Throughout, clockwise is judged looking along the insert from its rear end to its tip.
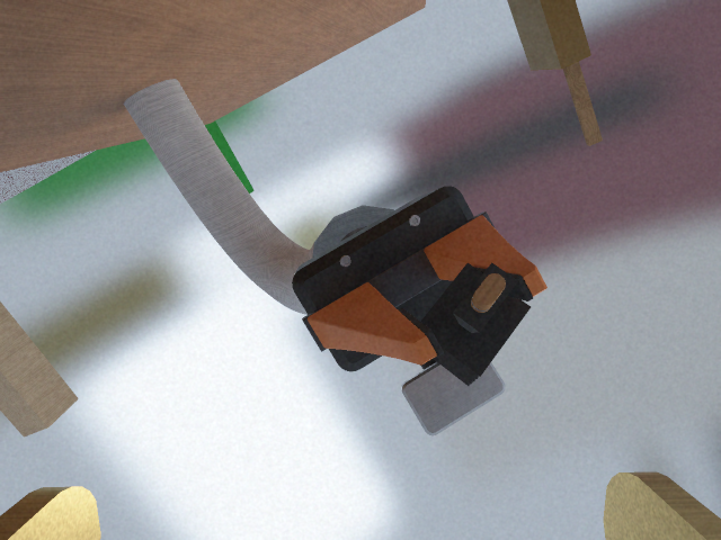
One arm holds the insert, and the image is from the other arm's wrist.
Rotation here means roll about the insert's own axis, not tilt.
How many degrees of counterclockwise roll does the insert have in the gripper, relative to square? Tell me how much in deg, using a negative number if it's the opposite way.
-21
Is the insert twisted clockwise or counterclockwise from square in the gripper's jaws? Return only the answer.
clockwise
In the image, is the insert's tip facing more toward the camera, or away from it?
toward
